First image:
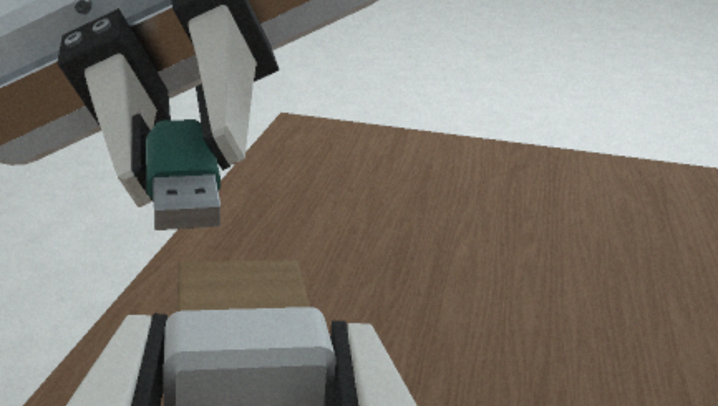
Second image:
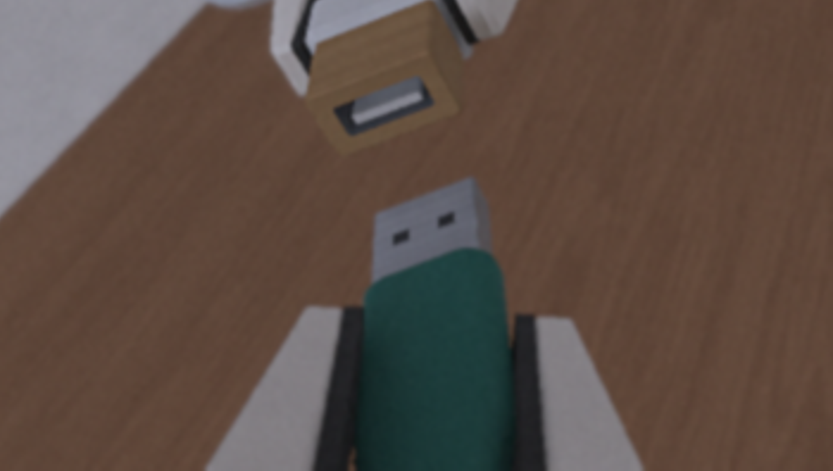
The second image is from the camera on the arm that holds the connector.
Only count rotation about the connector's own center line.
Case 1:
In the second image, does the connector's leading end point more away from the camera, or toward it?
away
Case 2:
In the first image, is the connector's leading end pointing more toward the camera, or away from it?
toward
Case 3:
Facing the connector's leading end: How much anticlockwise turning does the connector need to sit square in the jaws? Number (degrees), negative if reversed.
26
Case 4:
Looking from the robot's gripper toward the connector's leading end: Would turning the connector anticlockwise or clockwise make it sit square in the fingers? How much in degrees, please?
clockwise, 26°
